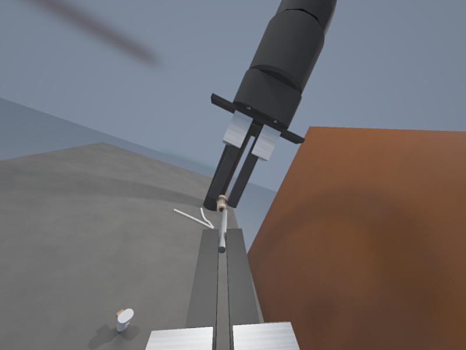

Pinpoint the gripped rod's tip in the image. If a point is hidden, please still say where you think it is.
[224, 211]
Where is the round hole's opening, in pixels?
[221, 209]
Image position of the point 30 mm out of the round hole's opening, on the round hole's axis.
[221, 221]
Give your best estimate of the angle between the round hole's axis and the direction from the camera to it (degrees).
20
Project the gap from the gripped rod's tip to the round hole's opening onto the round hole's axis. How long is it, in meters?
Hard to tell from this far: probably 0.0000 to 0.0130 m. A closer look would settle it.
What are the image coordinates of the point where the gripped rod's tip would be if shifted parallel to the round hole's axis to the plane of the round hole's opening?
[224, 210]
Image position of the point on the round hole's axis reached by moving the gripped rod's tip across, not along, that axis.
[221, 210]
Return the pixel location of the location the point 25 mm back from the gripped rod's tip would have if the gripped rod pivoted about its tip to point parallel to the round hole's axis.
[225, 221]
